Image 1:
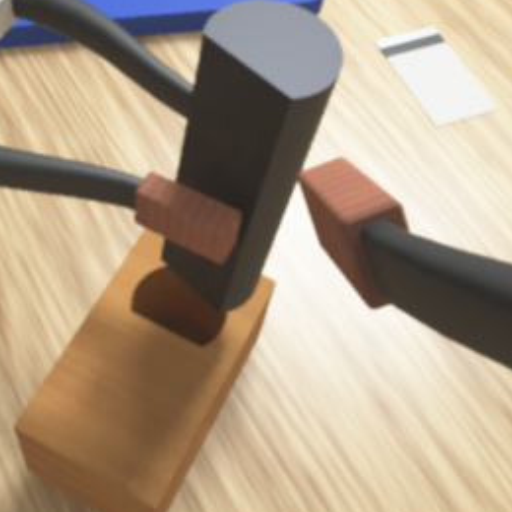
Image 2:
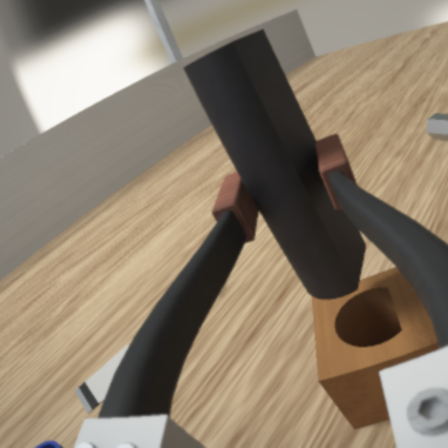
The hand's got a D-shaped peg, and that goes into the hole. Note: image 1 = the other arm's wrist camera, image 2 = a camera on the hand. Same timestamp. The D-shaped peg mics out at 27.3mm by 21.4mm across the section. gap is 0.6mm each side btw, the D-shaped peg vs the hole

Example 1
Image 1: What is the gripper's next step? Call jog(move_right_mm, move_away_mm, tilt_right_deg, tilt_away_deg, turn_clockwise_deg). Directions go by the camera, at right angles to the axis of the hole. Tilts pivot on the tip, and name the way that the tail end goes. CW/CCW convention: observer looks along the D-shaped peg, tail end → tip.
jog(-6.7, -2.0, -3, -2, -17)
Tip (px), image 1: [209, 269]
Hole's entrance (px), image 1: [179, 306]
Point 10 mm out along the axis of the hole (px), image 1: [181, 290]
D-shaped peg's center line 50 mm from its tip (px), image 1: [242, 151]
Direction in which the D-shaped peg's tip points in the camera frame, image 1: [-0.08, 0.58, 0.81]
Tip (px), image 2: [341, 270]
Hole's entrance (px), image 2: [372, 315]
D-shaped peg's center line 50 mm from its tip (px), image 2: [274, 143]
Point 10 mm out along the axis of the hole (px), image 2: [364, 297]
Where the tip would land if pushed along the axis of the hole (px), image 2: [359, 308]
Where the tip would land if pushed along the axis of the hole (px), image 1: [202, 304]
